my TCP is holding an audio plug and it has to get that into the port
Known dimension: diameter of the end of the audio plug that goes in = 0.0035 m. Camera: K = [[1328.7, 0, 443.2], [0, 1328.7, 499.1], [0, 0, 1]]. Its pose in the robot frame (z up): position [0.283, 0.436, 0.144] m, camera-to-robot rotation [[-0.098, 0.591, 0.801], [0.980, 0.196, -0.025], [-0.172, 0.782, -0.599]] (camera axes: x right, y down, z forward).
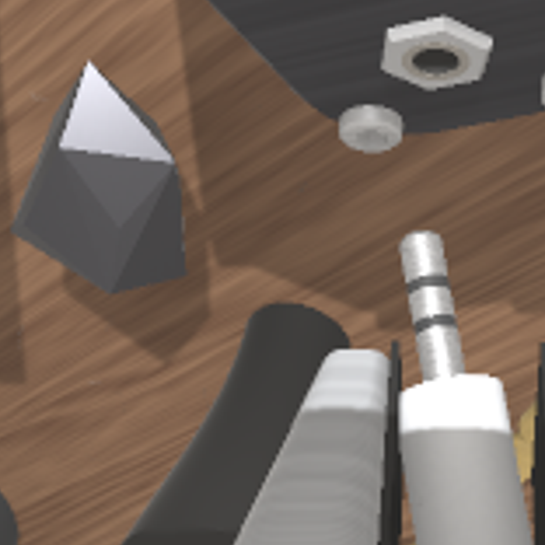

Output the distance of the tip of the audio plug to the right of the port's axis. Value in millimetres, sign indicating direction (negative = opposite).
-1
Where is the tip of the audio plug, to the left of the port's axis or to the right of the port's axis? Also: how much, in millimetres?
left, 1 mm
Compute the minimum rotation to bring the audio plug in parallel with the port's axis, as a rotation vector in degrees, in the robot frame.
[10, 0, -4]
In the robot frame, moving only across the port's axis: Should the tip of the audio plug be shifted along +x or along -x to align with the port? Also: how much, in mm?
-x, 1 mm
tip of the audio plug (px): (419, 236)
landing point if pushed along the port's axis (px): (422, 64)
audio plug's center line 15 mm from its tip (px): (449, 406)
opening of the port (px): (435, 61)
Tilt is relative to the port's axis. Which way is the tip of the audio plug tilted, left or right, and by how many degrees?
Left, 10 degrees
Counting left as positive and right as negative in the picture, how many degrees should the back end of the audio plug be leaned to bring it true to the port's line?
10°
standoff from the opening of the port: 16 mm
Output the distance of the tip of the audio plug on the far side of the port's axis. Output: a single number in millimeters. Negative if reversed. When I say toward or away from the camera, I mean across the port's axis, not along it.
1
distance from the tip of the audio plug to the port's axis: 1 mm
